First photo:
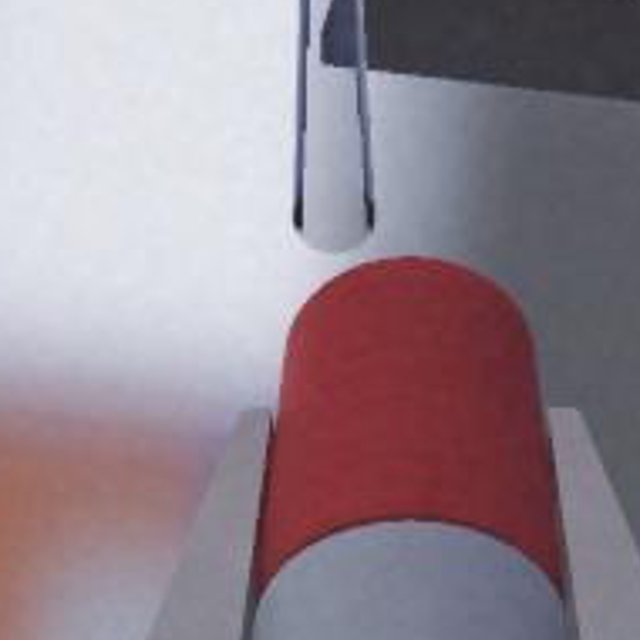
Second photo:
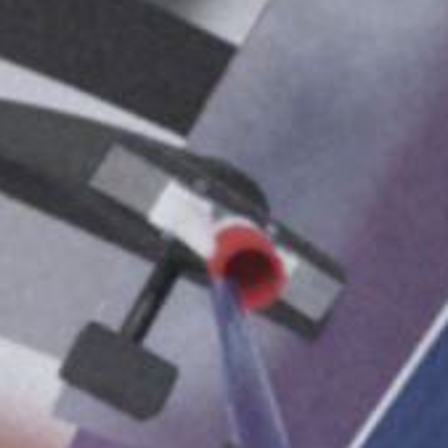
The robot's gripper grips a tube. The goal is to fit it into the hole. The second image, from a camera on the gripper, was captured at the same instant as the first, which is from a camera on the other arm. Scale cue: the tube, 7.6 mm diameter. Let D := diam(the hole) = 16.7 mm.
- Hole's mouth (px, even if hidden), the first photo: (409, 362)
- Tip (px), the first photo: (333, 217)
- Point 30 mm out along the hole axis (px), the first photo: (408, 187)
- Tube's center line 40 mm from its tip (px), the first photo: (330, 37)
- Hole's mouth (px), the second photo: (249, 275)
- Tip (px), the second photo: (223, 291)
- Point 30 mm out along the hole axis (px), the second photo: (263, 300)
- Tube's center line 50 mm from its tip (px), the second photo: (235, 338)
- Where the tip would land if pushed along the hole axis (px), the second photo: (218, 279)
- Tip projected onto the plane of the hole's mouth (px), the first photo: (327, 305)
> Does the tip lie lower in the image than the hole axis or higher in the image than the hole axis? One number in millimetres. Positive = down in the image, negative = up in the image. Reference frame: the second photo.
1.4
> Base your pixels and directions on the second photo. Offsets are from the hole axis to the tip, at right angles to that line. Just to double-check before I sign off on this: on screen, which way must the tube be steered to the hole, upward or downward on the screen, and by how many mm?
Upward, 1.4 mm
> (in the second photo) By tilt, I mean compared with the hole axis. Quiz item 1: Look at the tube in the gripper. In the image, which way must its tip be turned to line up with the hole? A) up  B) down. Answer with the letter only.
A
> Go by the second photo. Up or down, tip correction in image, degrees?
Up 2°
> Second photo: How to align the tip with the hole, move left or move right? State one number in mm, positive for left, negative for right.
-8.9
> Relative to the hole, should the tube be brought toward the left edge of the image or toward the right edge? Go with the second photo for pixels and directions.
It should be brought toward the right edge.
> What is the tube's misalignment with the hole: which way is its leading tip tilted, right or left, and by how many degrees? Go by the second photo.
Right, 2 degrees
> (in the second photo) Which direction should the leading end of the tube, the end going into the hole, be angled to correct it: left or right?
left
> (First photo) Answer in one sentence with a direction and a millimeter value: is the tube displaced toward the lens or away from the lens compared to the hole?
It is displaced 5.6 mm toward the lens.
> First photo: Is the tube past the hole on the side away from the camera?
No
